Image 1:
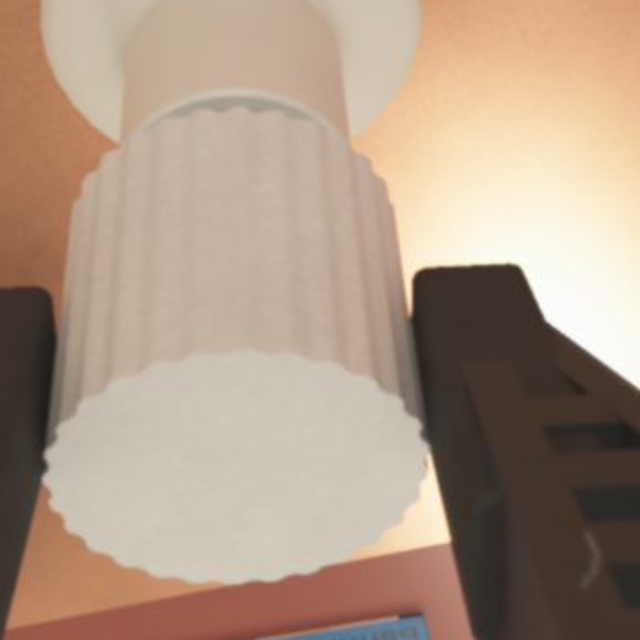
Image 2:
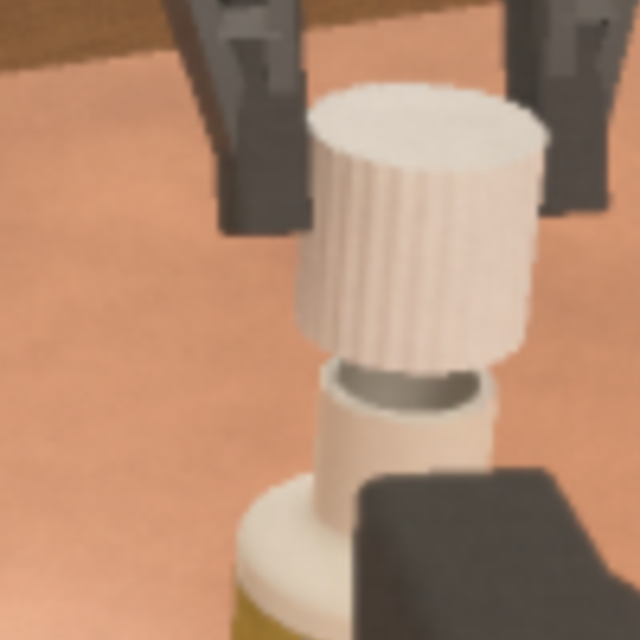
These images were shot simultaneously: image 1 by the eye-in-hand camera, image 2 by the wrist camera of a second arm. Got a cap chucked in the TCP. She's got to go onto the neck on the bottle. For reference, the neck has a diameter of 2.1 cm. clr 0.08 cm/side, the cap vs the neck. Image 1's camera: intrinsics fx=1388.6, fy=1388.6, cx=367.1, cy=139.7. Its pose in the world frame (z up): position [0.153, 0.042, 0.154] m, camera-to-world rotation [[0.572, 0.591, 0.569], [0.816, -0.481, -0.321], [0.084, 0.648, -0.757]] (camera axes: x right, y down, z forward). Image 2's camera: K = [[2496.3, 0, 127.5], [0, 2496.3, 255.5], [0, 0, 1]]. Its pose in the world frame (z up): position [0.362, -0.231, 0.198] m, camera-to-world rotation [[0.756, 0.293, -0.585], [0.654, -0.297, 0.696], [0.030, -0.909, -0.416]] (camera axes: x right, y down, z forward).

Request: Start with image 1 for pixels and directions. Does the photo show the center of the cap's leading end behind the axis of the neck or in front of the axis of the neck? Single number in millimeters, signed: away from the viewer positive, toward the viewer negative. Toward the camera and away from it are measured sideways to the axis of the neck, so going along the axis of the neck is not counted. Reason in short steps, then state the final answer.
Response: Image 1: leading end at [235, 232], neck at [236, 184]
Image 2: leading end at [408, 321], neck at [408, 379]
Let g be the gap along the axis, d the offset away from image 1's camera, and s the offset to the right in image 1
s ≈ -0.2 mm
In image 1 it looks 4.0 mm out along the axis: 0.67 g + 0.74 d = 4.0
In image 2 it looks 6.7 mm out along the axis: 0.89 g - 0.43 d + 0.15 s = 6.7
Solving: g = 7.1 mm, d = -1.0 mm
So: -1.0
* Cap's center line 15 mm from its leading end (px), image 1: [237, 370]
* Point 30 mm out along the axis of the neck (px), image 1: [241, 464]
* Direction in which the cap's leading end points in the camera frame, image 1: [-0.08, -0.65, 0.76]
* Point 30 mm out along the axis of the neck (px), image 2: [428, 143]
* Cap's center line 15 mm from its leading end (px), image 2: [419, 204]
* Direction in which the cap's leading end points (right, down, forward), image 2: [-0.03, 0.91, 0.42]
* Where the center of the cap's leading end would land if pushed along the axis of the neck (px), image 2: [404, 375]
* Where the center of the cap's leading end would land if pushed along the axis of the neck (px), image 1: [234, 176]
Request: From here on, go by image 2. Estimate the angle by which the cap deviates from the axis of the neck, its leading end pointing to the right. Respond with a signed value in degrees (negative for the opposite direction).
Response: 0
